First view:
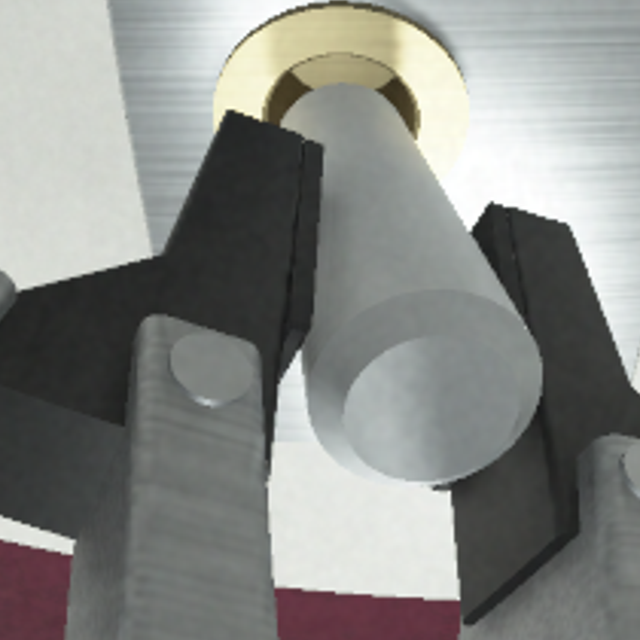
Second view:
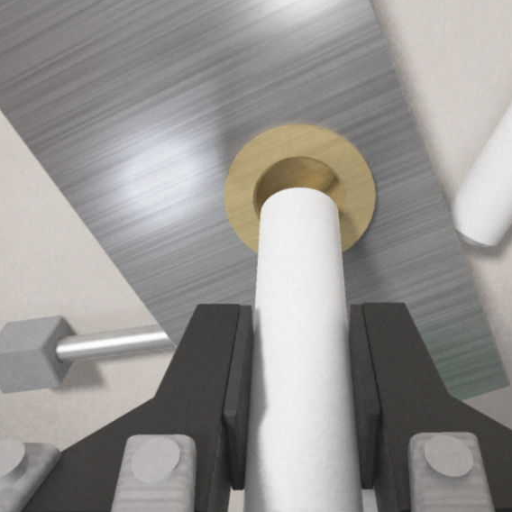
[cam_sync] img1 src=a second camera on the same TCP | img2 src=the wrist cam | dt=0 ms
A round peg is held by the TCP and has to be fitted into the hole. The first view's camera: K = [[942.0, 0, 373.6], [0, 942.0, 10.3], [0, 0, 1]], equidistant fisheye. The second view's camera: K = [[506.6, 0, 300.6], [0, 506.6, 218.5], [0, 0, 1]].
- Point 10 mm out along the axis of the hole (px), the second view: (299, 224)
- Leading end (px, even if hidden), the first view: (340, 141)
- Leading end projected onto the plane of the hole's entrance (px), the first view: (340, 123)
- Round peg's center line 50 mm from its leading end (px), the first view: (417, 368)
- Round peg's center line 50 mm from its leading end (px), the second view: (303, 495)
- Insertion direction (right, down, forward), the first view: [0.00, -0.46, 0.89]
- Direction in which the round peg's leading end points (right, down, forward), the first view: [-0.13, -0.16, 0.98]
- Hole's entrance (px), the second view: (299, 200)
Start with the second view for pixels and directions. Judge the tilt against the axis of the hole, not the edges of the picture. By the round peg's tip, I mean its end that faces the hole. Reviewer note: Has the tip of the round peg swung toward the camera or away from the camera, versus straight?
The tip has swung 19° toward the camera.
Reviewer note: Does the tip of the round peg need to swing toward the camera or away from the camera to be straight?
The tip needs to swing 19° away from the camera.
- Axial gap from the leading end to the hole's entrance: 3.7 mm
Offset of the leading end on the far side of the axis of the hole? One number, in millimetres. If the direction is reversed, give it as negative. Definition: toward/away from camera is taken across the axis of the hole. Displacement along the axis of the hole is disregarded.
-0.1
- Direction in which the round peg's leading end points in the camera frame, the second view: [-0.01, -0.73, 0.68]
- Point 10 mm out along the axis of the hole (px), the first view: (338, 173)
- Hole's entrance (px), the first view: (340, 122)
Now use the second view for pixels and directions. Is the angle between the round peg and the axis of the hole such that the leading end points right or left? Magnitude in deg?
0 deg
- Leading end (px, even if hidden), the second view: (299, 208)
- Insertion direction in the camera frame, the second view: [0.00, -0.46, 0.89]
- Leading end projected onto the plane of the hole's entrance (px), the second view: (299, 200)
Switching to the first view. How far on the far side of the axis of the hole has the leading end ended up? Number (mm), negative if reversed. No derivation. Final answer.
0.1
